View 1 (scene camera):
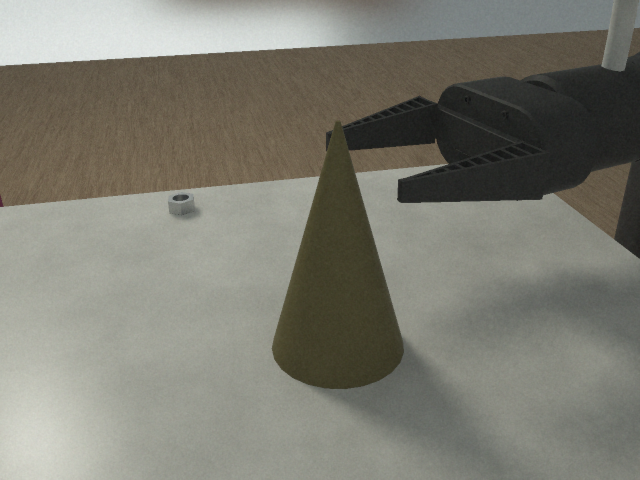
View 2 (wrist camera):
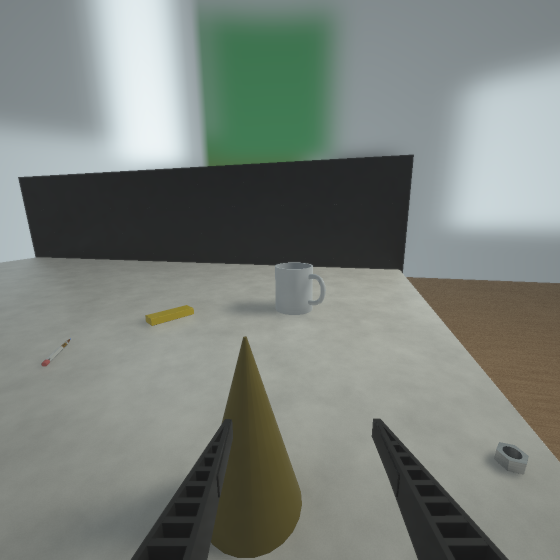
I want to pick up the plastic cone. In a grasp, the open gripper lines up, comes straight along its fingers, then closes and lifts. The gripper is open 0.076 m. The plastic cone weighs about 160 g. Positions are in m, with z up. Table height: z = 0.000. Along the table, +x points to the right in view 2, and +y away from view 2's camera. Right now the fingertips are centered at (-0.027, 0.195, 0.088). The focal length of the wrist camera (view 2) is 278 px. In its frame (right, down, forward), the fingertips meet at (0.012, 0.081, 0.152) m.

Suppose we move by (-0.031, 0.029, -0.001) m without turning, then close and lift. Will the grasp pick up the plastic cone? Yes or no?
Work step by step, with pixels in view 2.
Open fingertips: (192, 396) and (309, 395)
Their height above the table: 0.088 m
Way in: clear.
The fingers overlap it by 0.011 m from their tips.
Width at the pads: 0.026 m
Once gripped, the pads press on it about 20° from head-on.
Weight: about 160 g
Center of mass: (250, 461)
The pads can hold that.
Answer: Yes

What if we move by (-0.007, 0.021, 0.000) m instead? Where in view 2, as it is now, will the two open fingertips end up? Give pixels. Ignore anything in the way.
(226, 403) and (350, 402)

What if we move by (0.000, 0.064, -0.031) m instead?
(247, 401) and (343, 400)

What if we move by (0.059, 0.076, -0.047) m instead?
(319, 407) and (409, 407)

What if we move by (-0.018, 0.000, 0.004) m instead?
(199, 421) and (339, 421)

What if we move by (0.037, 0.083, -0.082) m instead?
(293, 435) and (377, 435)

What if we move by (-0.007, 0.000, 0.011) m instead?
(218, 411) and (360, 410)

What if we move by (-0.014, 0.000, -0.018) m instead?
(208, 455) and (344, 455)
